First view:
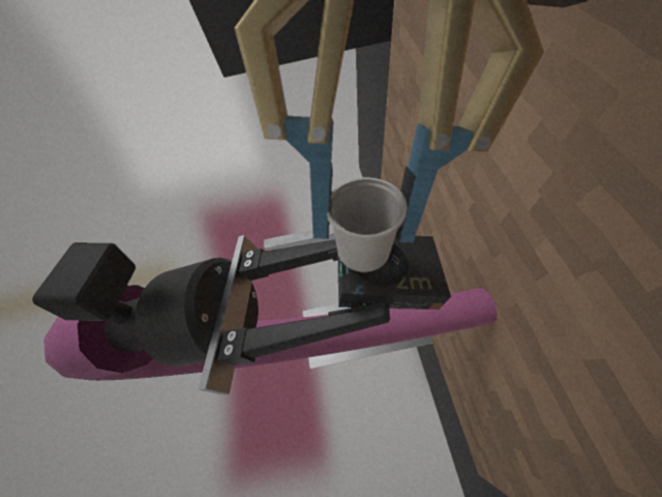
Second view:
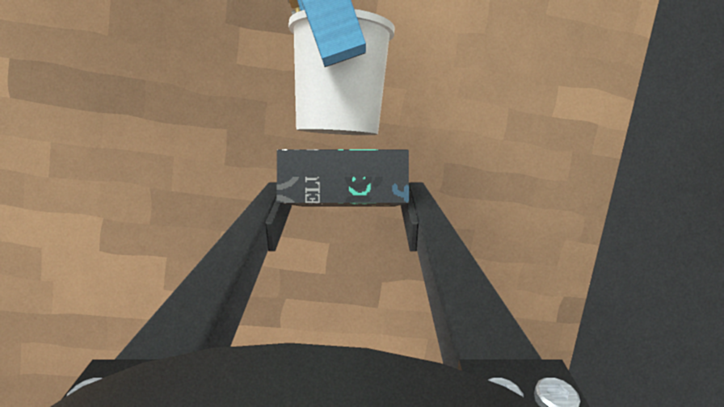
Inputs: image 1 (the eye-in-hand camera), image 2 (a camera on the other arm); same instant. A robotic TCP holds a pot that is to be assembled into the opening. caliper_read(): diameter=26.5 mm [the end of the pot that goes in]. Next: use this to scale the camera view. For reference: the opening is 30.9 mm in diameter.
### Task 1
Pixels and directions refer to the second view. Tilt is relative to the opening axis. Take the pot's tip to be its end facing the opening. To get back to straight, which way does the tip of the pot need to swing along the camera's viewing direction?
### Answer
Toward the camera

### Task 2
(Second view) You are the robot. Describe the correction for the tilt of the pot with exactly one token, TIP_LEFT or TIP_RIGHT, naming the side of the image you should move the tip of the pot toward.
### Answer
TIP_RIGHT

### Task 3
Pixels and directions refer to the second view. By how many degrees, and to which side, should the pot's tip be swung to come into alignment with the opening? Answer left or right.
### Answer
3 degrees, right

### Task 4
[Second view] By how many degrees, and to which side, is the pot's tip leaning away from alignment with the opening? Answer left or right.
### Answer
3 degrees, left

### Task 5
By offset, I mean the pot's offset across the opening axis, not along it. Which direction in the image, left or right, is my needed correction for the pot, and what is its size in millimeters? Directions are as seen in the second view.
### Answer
Right, 2.3 mm

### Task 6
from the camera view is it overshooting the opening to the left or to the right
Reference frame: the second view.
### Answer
to the left

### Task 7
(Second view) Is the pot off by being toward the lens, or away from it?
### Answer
Toward the lens, 10.0 mm.

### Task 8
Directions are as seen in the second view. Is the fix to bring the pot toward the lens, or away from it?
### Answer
Away from the lens, 10.0 mm.

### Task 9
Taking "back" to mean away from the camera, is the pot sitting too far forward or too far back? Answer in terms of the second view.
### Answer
too far forward
